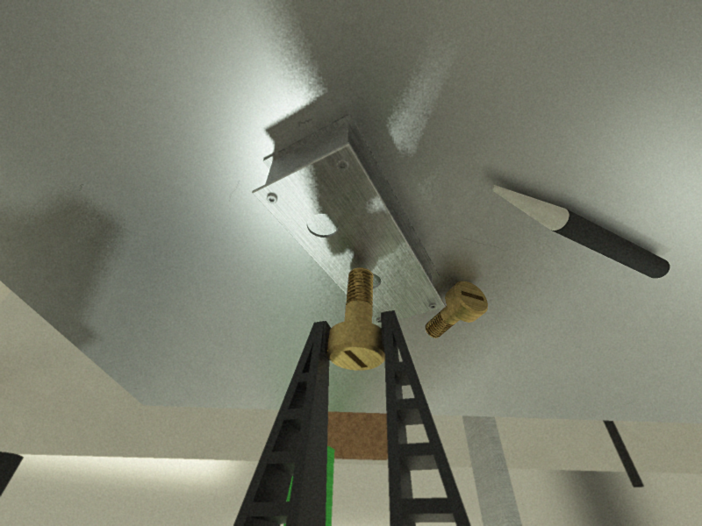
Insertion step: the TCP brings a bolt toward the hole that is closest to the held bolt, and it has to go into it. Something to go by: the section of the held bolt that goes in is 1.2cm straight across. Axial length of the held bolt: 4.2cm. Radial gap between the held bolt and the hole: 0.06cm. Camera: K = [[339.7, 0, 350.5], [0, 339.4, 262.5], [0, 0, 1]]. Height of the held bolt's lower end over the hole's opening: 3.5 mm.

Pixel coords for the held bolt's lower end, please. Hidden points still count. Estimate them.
(360, 275)

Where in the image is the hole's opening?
(367, 281)

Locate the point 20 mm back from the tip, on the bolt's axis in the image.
(358, 311)

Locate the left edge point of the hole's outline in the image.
(354, 281)

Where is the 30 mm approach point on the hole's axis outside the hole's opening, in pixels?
(368, 335)

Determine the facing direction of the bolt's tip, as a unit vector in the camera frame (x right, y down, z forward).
[0.06, -0.75, 0.65]

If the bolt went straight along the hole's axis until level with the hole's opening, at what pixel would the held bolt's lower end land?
(360, 269)

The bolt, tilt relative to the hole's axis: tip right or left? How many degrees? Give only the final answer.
3° right

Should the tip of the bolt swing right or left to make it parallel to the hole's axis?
Left

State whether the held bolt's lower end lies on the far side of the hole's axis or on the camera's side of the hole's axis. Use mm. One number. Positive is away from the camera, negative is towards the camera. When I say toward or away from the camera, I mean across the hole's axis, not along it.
-9.2

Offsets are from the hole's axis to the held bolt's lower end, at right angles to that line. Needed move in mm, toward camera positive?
-9.2 mm

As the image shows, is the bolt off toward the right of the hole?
No

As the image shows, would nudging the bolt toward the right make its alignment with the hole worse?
No

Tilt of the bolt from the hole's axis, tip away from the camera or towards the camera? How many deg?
1° towards
